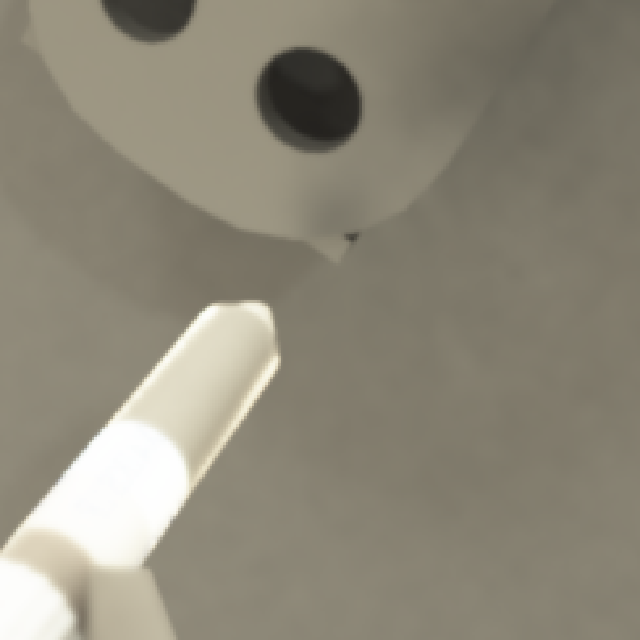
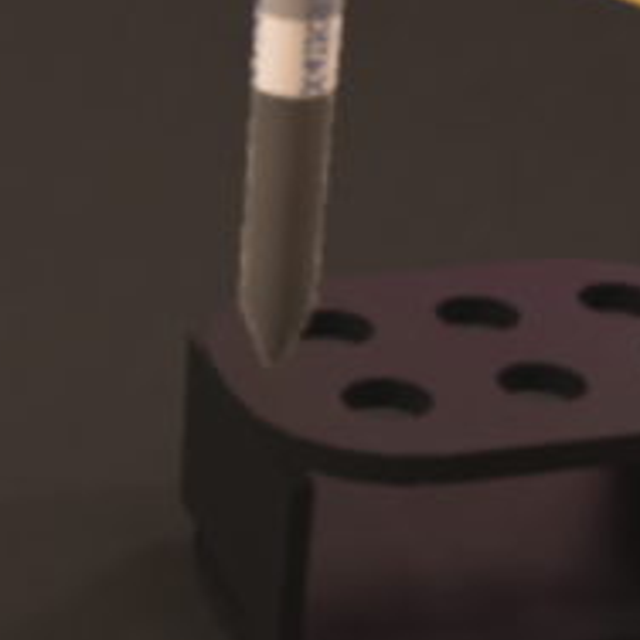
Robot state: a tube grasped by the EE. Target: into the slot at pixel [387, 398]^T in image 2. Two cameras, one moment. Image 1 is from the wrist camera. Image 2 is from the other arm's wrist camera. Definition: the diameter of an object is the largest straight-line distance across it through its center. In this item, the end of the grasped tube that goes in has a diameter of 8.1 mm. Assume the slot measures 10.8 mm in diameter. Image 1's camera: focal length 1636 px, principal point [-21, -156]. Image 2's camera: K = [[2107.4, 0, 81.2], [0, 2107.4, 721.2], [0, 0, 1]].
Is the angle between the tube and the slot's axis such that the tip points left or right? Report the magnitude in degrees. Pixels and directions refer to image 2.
0.0°

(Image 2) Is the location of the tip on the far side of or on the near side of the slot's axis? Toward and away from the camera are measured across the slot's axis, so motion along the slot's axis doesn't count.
Near side

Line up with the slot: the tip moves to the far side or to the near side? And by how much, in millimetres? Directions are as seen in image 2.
Far side, 13.3 mm
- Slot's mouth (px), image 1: [308, 100]
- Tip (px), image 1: [260, 313]
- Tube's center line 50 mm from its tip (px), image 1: [34, 606]
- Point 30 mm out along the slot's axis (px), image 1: [203, 207]
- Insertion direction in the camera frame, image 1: [0.46, -0.16, 0.87]
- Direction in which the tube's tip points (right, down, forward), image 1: [0.46, -0.16, 0.87]
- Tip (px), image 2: [272, 365]
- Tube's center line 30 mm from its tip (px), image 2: [292, 93]
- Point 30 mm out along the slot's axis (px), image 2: [414, 147]
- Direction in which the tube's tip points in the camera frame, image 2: [-0.01, 0.81, 0.58]
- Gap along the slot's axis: 9.6 mm
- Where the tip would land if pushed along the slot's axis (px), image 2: [267, 443]
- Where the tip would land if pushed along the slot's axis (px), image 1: [290, 274]

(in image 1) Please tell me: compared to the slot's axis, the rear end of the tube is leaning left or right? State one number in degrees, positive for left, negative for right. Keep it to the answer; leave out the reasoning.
0.0
